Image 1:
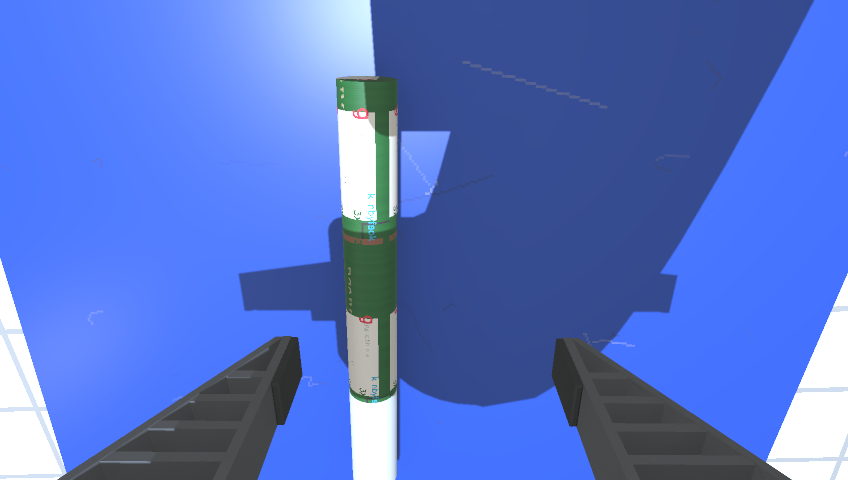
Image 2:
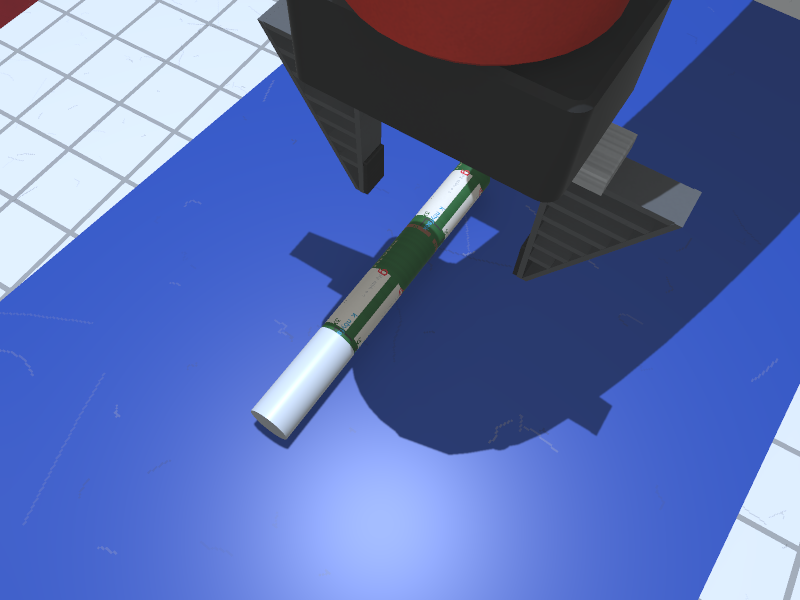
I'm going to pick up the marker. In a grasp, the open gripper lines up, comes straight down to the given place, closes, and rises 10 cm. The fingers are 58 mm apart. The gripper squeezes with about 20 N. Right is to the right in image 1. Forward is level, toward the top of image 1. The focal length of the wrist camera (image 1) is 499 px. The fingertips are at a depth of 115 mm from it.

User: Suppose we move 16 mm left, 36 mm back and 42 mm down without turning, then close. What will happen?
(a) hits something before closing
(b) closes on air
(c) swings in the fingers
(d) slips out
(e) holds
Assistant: e

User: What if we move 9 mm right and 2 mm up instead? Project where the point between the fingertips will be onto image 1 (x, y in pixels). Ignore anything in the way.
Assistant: [467, 360]

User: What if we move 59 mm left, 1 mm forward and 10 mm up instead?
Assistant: [146, 382]

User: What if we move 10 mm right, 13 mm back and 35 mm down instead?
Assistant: [459, 321]

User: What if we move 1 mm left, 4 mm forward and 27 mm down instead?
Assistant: [423, 284]
